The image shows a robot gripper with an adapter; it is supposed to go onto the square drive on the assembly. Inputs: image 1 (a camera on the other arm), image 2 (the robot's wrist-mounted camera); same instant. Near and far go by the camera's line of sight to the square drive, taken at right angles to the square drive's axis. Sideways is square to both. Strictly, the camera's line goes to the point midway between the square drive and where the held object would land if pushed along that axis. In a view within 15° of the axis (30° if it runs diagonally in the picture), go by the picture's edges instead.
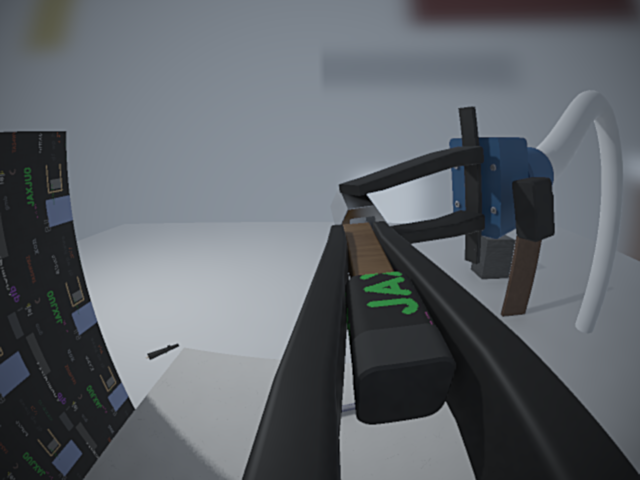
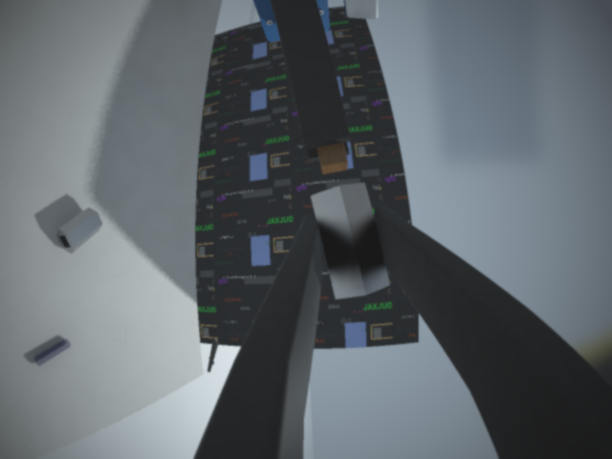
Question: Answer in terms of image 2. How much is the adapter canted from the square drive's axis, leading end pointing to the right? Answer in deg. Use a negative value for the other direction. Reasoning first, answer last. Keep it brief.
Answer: Leading end at (337, 192)
30 mm back along its center line: (353, 256)
If it were straight, that would be at (348, 257)
The difference has a component of 4.4 px to the right
At about 2.25 px/mm, that's 4.4 / 2.25 = 2.0 mm
Its back end leans asin(2.0 / 30) = 4° that way, so its leading end points to the left
Answer: -4
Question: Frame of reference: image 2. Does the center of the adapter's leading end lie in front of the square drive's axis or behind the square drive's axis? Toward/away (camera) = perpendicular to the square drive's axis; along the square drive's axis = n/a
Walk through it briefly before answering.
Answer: Image 2: leading end at (337, 192), square drive at (334, 168)
Image 1: leading end at (363, 229), square drive at (356, 236)
Let g be the gap along the axis, d the offset away from image 2's camera, and s the offset to the right in image 2
s ≈ -1.1 mm
In image 2 it looks 10.8 mm out along the axis: 0.95 g + 0.3 d = 10.8
In image 1 it looks 4.4 mm across the axis (right is positive): -0.95 d + 0.3 s = 4.4
Solving: g = 12.9 mm, d = -5.0 mm
Answer: in front
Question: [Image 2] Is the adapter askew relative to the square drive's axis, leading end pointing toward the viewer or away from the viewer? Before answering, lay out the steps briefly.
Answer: If it were straight, the adapter would be seen about 77° from end-on
It's seen about 80° from end-on
Its back end leans 80 - 77 = 3° away from the viewer, so its leading end points toward the viewer
Answer: toward
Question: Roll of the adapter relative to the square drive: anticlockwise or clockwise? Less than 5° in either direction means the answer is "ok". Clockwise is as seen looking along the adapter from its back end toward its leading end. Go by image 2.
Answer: ok
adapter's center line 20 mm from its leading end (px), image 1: (357, 216)
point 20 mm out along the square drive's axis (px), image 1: (352, 223)
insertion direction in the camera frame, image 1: [-0.03, 0.35, -0.94]
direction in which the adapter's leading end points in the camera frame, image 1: [0.02, 0.41, -0.91]
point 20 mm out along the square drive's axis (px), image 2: (342, 208)
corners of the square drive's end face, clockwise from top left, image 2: (320, 166), (348, 161), (347, 169), (322, 174)
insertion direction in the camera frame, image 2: [-0.16, -0.98, 0.11]
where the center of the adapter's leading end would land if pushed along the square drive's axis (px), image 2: (331, 165)
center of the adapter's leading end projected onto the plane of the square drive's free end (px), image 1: (367, 238)
